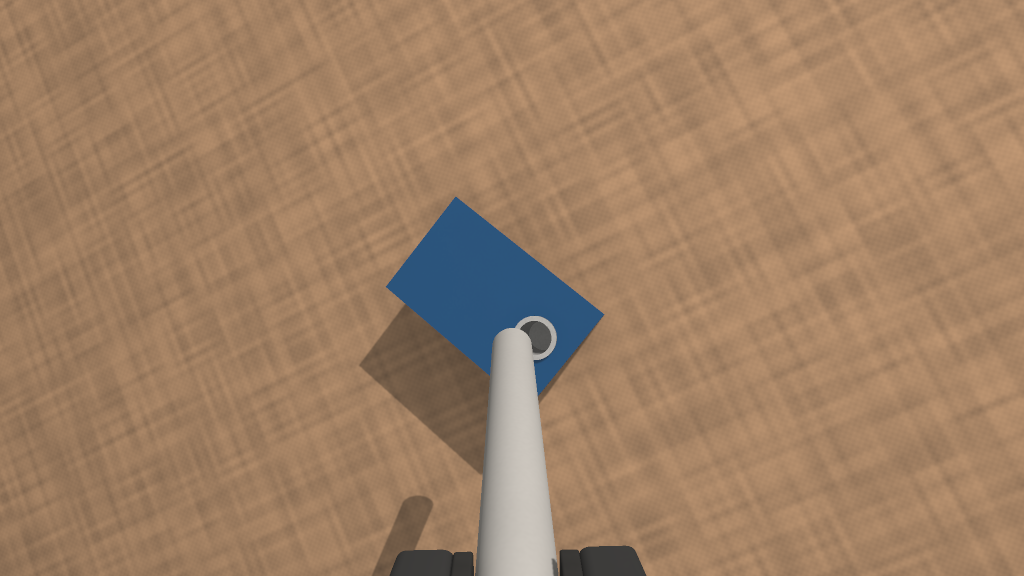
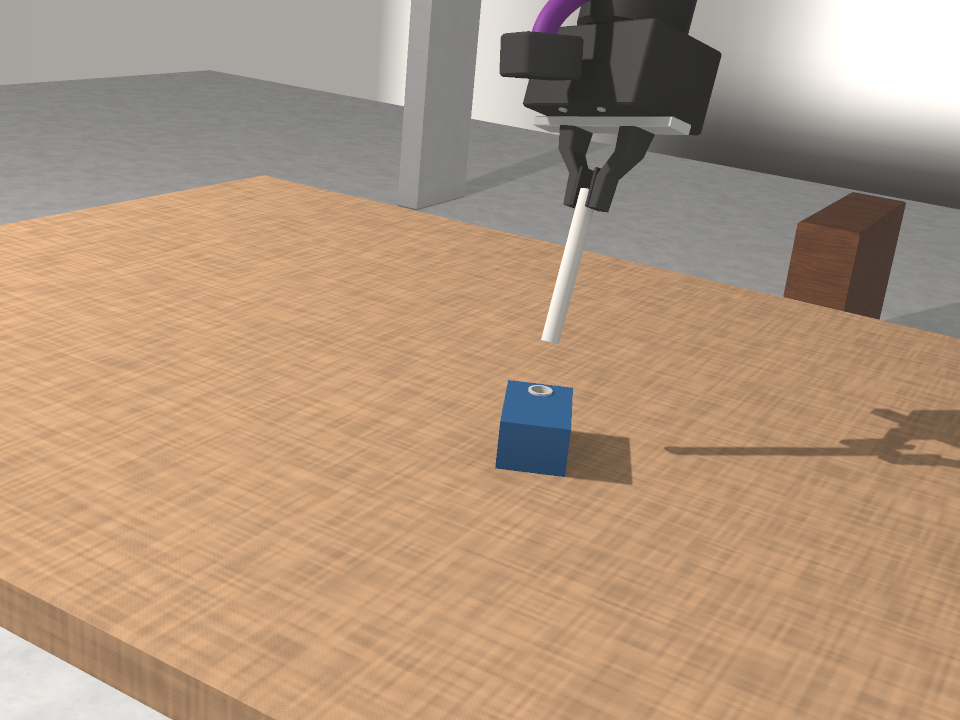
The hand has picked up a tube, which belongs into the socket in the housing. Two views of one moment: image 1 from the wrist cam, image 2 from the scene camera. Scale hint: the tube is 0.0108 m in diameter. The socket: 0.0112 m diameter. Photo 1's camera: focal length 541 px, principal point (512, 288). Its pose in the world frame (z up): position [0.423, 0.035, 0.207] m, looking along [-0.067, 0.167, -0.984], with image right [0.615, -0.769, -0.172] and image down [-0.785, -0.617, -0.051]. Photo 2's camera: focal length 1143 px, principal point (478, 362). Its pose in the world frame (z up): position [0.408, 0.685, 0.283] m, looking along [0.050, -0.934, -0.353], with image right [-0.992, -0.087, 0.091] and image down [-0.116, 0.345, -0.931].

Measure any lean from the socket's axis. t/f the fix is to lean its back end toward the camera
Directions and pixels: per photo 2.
true
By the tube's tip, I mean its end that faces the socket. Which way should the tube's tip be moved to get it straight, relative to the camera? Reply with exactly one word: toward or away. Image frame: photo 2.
away
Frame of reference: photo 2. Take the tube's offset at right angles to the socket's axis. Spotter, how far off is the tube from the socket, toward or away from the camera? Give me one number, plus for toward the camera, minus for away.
+0.9 mm
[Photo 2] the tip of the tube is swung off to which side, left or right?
left
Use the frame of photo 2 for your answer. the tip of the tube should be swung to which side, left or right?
right
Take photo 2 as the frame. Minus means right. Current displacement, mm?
-2.2 mm
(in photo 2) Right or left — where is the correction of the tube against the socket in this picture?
Left
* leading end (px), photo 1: (512, 346)
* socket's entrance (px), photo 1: (534, 337)
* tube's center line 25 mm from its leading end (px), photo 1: (512, 387)
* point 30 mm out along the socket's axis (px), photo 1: (519, 342)
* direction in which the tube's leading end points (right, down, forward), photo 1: [-0.01, -0.26, 0.96]
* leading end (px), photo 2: (549, 342)
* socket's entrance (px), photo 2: (540, 389)
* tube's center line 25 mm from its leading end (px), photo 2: (560, 300)
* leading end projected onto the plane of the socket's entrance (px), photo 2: (544, 390)
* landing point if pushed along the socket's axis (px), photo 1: (528, 341)
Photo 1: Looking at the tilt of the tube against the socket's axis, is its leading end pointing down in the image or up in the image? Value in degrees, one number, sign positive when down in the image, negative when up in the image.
-18
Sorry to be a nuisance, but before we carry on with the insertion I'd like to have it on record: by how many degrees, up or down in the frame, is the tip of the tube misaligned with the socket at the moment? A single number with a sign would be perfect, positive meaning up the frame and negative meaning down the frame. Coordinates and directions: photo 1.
+18°
